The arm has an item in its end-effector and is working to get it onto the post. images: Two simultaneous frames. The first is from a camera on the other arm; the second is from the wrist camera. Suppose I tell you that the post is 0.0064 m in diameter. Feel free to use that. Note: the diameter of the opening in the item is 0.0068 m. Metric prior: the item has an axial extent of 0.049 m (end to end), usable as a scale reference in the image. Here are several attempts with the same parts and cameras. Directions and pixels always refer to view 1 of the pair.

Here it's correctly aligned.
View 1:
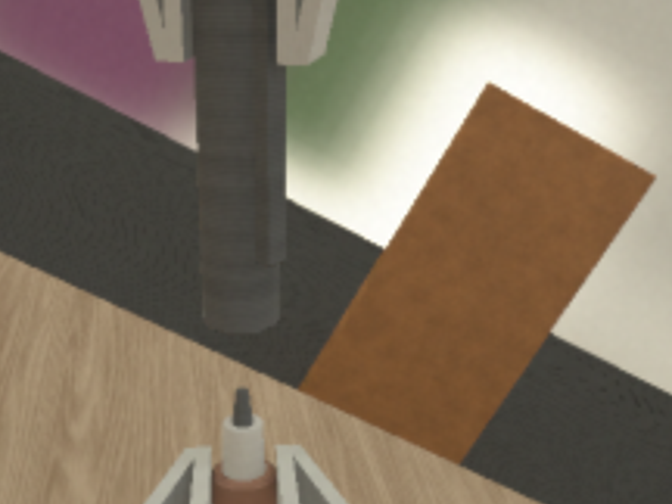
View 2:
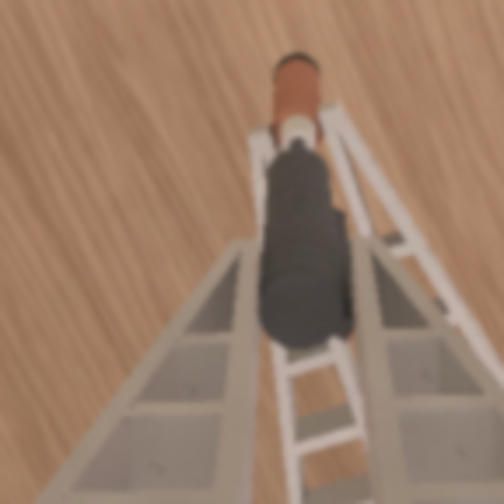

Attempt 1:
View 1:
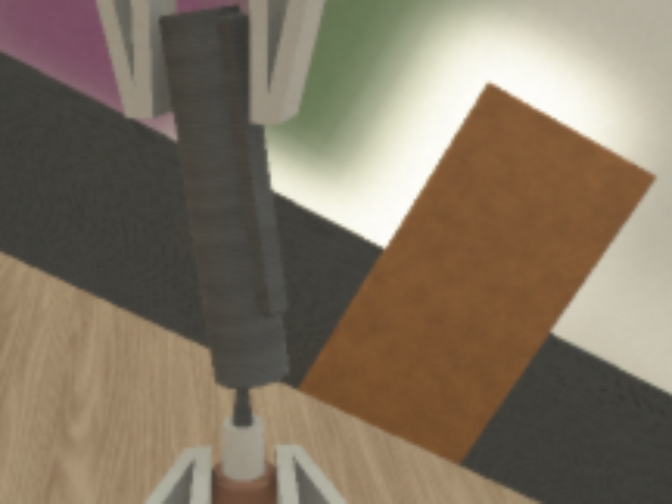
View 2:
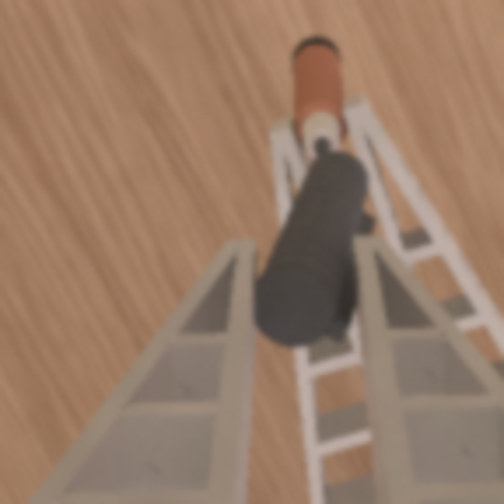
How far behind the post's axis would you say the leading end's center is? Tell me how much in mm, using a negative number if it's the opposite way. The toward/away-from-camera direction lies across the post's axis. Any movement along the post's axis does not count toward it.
-3.2
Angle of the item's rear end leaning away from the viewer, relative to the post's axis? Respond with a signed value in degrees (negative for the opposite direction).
+7
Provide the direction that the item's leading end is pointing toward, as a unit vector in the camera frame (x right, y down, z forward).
[0.14, 0.96, 0.25]

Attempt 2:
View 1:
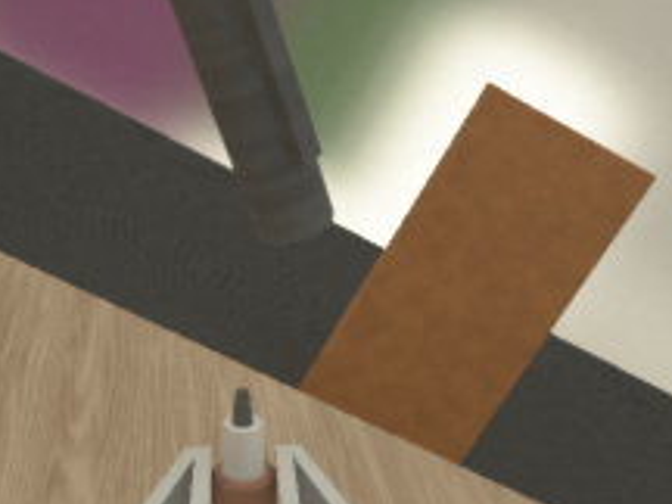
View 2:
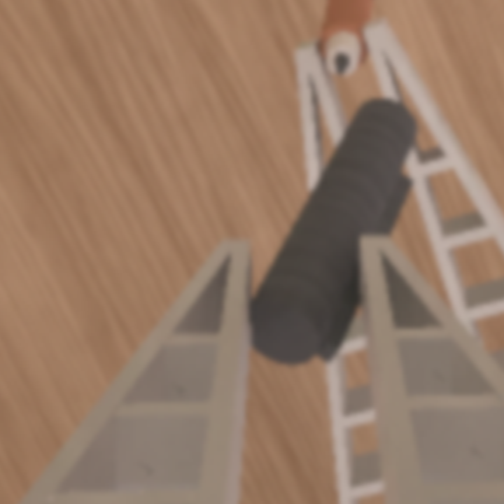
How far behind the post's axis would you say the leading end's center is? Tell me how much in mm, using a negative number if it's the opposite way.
-3.0
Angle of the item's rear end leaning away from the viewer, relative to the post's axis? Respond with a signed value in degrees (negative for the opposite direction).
-8
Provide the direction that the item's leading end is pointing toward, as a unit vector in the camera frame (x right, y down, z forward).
[0.34, 0.82, 0.46]
